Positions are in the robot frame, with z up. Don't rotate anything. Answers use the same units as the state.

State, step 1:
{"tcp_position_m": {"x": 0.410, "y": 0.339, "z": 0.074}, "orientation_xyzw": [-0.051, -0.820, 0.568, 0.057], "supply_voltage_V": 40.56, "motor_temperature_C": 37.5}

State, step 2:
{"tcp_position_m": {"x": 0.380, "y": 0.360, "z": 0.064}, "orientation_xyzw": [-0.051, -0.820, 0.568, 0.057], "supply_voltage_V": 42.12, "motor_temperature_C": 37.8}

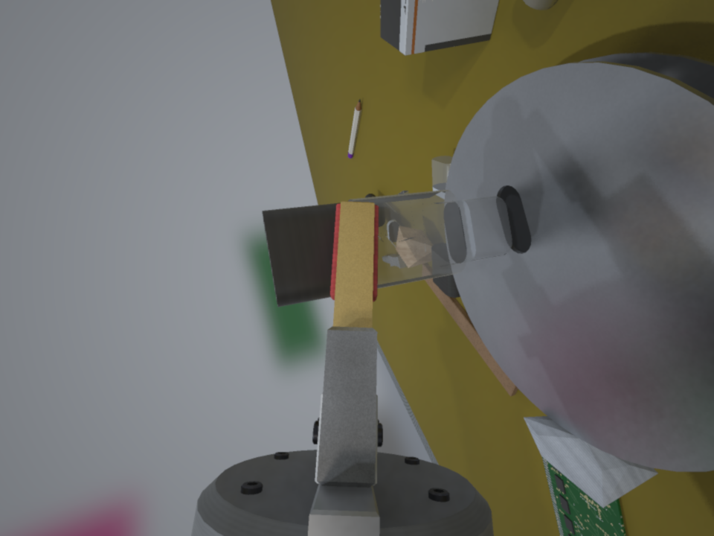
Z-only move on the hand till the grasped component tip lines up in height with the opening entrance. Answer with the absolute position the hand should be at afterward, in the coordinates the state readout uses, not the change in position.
{"x": 0.380, "y": 0.360, "z": 0.060}

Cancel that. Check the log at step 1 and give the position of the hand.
{"x": 0.410, "y": 0.339, "z": 0.074}

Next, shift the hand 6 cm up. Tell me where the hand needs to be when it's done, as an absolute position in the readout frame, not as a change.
{"x": 0.380, "y": 0.360, "z": 0.124}
